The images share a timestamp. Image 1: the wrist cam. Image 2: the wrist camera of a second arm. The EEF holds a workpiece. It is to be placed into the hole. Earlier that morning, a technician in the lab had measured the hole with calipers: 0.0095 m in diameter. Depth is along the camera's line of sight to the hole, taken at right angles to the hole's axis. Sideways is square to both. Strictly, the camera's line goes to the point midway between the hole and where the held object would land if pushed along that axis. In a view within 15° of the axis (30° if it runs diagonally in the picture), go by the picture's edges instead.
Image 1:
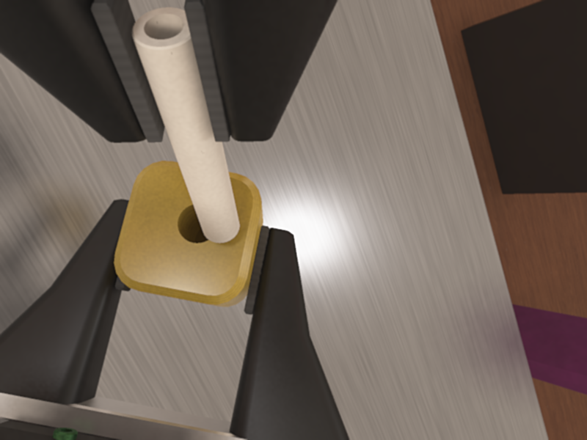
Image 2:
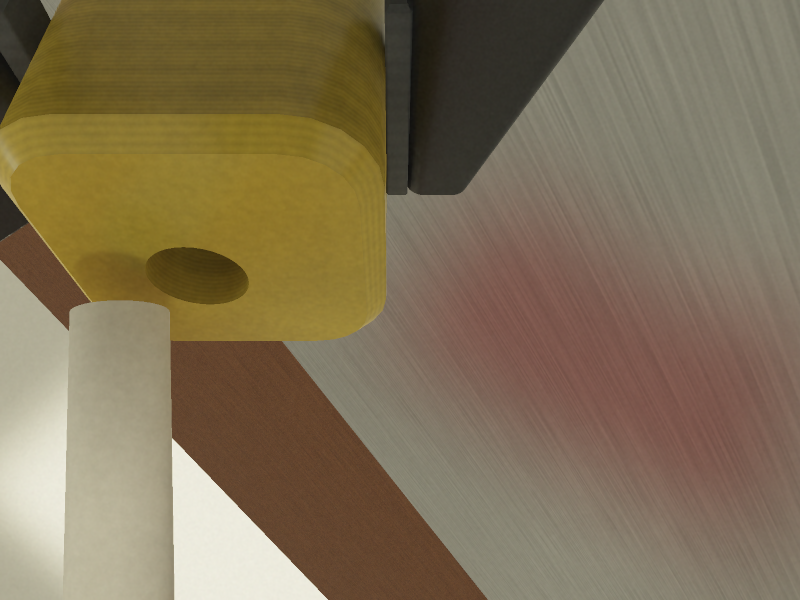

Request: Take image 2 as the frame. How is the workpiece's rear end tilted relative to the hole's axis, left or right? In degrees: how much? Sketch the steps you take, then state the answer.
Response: Tip at (121,312)
20 mm back along its center line: (120,547)
If it were straight, that would be at (57,546)
The difference has a component of 61.2 px right
At about 13.93 px/mm, that's 61.2 / 13.93 = 4.4 mm
Its rear end leans asin(4.4 / 20) = 13° that way, so its tip points left
So: right, 13 degrees

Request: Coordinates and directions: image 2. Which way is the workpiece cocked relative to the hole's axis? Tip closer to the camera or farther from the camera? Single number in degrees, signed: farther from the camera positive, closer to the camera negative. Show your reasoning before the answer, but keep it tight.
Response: If it were straight, the workpiece would be seen about 62° from end-on
It's seen about 75° from end-on
Its rear end leans 75 - 62 = 13° farther from the camera, so its tip points closer to the camera
So: -13
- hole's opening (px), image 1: (197,223)
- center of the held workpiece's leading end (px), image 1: (221,226)
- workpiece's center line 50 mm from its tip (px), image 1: (166,36)
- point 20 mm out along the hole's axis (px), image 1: (181,202)
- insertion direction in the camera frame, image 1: [-0.04, 0.20, 0.98]
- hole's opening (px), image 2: (197,277)
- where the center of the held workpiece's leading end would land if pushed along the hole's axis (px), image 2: (131,274)
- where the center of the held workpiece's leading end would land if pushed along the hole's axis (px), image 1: (223,230)

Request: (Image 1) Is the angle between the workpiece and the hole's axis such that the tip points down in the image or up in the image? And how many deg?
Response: down, 18 degrees

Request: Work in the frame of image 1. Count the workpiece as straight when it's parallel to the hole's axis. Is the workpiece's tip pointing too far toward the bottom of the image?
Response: Yes
